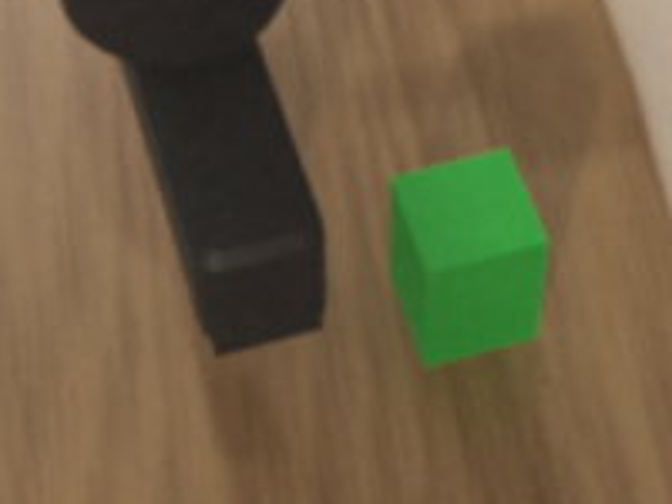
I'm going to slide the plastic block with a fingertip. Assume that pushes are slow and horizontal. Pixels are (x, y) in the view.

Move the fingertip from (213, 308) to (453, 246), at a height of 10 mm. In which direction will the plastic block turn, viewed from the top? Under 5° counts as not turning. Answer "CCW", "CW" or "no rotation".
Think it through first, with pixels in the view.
In the view, it goes mostly right.
The center of mass is at (464, 259). Projected to the push's height, it's at (463, 284).
The push's line passes above the center of mass.
Pushing right, above the center of mass, turns it clockwise.
Answer: CW
